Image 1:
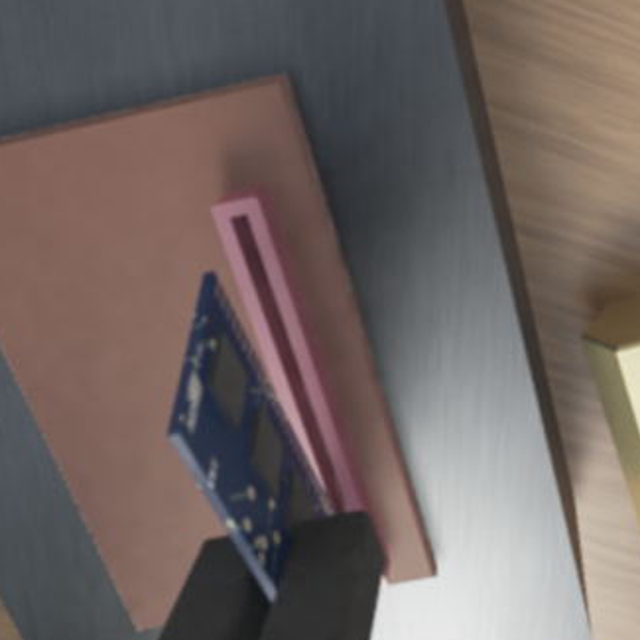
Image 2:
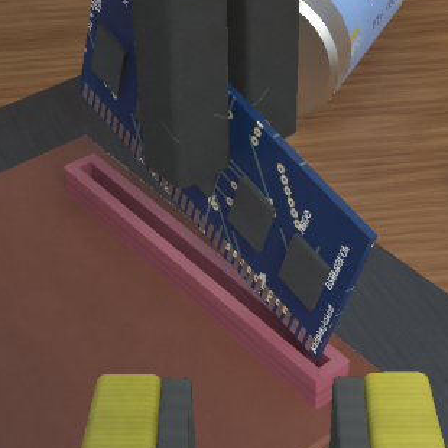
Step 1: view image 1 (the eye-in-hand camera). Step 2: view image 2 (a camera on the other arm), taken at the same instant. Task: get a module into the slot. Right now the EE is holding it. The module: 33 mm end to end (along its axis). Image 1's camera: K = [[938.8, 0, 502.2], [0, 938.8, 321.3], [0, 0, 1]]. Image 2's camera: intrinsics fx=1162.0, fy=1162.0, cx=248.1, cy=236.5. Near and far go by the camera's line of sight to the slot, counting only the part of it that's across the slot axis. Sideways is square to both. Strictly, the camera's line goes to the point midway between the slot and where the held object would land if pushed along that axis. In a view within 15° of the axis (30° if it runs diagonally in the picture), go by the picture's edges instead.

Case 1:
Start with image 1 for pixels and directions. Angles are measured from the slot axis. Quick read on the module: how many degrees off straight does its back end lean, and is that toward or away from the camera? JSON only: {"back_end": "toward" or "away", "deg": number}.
{"back_end": "away", "deg": 10}
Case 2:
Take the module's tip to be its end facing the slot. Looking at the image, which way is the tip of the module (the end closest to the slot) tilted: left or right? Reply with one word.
left
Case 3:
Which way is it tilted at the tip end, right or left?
left
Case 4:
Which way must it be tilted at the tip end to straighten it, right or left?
right
